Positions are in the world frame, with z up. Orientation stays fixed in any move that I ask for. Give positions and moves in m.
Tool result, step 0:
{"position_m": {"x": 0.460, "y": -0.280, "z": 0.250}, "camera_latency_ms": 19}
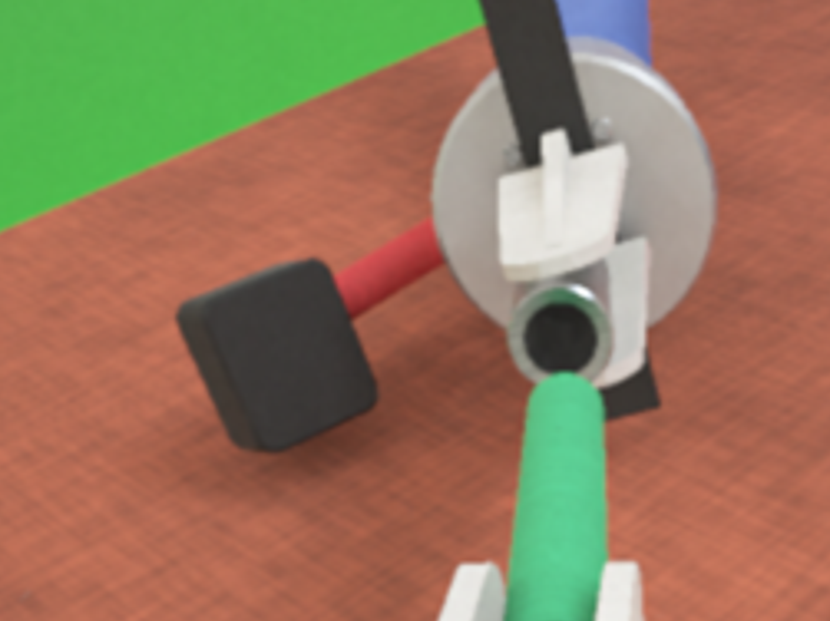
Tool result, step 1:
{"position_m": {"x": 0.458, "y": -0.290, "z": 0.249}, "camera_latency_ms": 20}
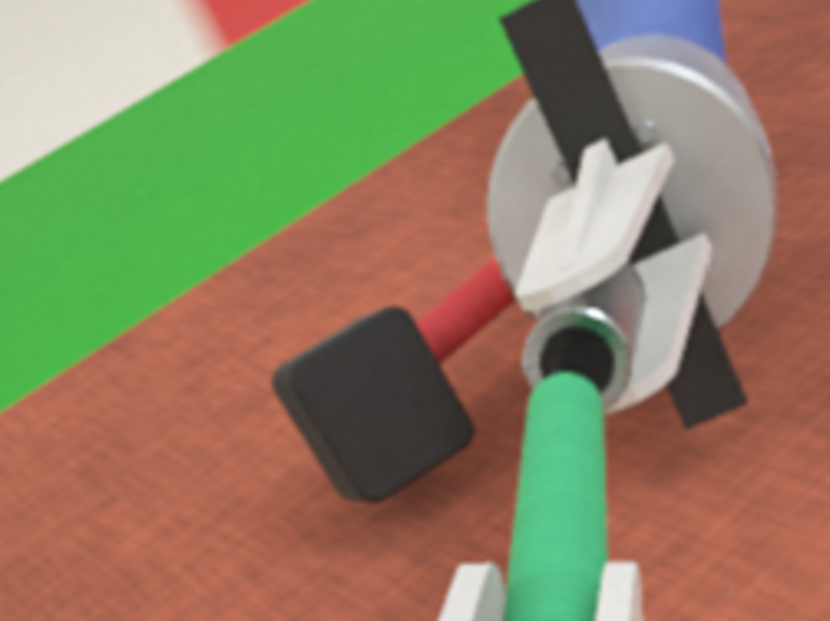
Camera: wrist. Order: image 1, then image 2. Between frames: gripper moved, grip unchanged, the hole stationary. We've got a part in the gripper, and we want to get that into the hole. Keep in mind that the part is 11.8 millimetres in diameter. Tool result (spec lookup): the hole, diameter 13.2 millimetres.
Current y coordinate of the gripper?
-0.290
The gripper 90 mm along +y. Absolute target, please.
{"x": 0.458, "y": -0.200, "z": 0.249}
